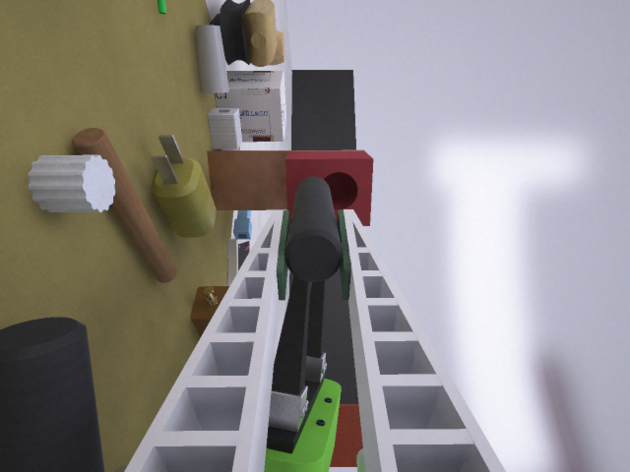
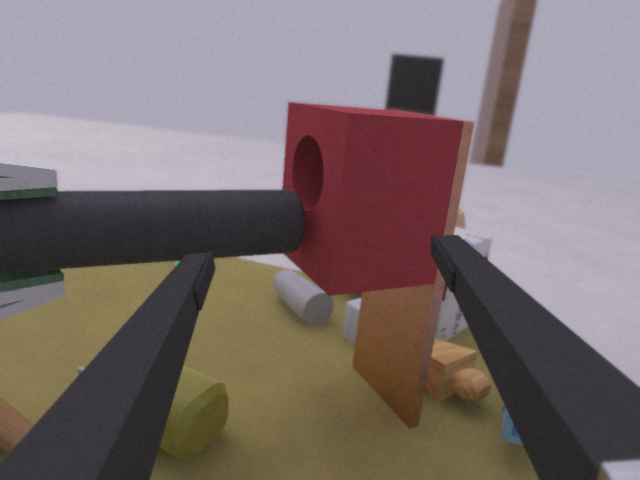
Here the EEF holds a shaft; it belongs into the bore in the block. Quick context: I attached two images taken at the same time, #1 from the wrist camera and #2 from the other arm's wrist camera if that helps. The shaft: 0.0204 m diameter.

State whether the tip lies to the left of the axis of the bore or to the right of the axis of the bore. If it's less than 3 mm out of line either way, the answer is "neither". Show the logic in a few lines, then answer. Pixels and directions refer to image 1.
Tip at [313, 192], bore at [338, 191]
Gap along the axis ≈ 2.9 mm
Pushed straight in, it lands at [313, 191]
Its miss has a component of 25.2 px to the left
Scale that way ≈ 1.62 px/mm
Offset = 25.2 / 1.62 = 15.6 mm
Final answer: left
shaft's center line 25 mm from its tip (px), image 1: [313, 202]
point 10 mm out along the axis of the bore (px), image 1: [339, 195]
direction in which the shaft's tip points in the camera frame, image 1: [-0.01, -0.34, 0.94]
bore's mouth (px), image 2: [306, 173]
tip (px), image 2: [294, 221]
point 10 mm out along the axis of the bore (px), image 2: [277, 173]
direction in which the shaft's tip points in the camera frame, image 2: [0.90, -0.05, 0.44]
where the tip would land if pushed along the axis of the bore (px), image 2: [302, 220]
